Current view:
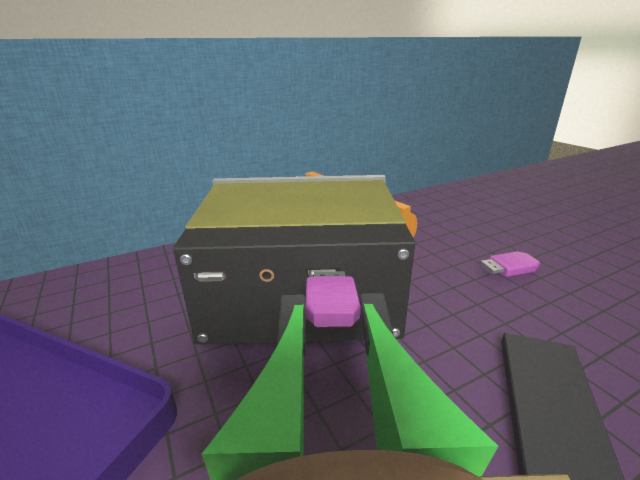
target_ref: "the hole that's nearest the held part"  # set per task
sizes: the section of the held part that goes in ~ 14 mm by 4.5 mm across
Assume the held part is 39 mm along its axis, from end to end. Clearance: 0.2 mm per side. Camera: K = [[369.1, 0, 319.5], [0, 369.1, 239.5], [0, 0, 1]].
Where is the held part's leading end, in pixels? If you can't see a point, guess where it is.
(329, 275)
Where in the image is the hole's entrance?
(323, 274)
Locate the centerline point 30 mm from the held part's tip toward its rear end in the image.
(332, 307)
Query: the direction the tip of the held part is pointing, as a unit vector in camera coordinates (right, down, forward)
[-0.02, -0.31, 0.95]
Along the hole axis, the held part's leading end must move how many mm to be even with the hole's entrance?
3.1 mm
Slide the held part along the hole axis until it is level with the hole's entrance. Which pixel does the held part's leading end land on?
(328, 272)
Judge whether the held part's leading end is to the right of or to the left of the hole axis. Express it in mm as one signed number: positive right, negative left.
2.5
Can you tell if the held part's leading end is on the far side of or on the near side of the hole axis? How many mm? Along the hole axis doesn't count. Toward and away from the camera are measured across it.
near side, 0.8 mm
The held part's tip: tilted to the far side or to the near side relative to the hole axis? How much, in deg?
far side, 9 degrees
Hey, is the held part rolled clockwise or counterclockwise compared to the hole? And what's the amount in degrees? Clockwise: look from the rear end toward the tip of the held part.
clockwise, 1 degree
